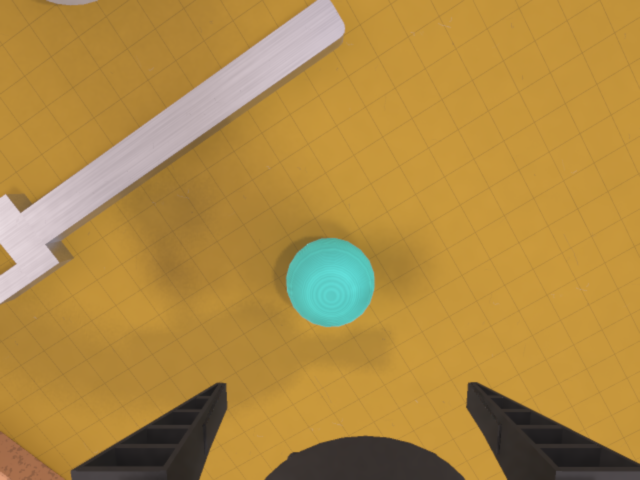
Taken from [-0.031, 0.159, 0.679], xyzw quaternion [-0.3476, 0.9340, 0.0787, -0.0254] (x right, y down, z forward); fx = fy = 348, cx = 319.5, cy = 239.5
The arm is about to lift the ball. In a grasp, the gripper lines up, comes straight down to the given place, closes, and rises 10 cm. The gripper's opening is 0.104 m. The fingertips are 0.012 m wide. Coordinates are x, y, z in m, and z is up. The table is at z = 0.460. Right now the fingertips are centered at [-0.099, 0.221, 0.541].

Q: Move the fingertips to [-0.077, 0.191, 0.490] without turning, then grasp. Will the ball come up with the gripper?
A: Yes.

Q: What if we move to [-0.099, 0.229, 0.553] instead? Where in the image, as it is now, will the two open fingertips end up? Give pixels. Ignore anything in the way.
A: [206, 427] and [464, 427]

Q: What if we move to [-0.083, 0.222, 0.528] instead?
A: [206, 359] and [429, 359]

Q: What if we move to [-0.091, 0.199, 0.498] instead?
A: [260, 312] and [452, 311]

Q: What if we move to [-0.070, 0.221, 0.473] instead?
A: [220, 301] and [388, 300]

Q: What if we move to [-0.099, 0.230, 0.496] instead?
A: [238, 358] and [423, 358]

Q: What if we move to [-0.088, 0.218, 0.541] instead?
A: [211, 375] and [453, 375]
